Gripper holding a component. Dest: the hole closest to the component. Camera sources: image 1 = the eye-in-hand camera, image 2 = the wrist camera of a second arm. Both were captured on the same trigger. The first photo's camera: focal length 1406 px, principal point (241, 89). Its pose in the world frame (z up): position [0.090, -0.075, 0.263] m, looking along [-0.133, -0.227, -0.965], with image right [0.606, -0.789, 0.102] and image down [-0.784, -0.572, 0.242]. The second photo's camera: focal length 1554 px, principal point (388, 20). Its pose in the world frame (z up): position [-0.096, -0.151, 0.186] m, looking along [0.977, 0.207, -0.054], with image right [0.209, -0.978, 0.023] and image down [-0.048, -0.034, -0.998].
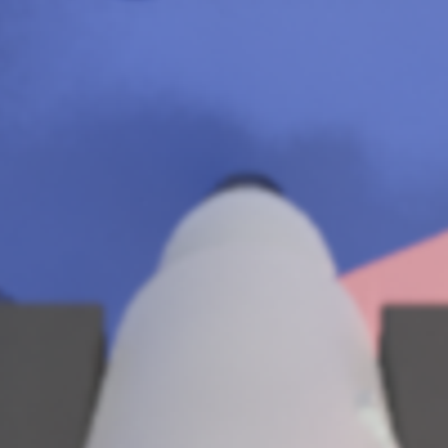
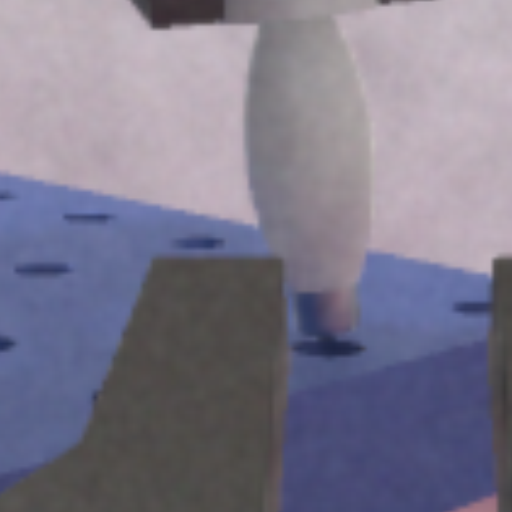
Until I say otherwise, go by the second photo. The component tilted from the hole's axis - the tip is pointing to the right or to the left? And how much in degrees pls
Right, 7°
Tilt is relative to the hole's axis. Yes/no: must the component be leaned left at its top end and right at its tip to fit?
no
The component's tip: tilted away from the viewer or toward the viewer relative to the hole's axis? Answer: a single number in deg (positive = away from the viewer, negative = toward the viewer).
0
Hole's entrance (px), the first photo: (245, 214)
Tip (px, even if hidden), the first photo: (247, 221)
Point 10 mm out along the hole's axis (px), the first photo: (257, 252)
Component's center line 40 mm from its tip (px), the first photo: (242, 407)
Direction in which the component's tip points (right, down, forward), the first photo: [0.01, -0.20, 0.98]
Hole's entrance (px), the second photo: (328, 347)
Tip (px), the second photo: (328, 328)
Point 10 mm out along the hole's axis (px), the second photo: (330, 254)
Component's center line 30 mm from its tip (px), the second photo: (299, 51)
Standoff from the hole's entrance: 2.0 mm
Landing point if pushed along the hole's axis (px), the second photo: (328, 347)
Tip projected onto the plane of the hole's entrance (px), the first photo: (245, 214)
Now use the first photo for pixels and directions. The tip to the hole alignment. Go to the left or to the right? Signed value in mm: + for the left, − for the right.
0.0
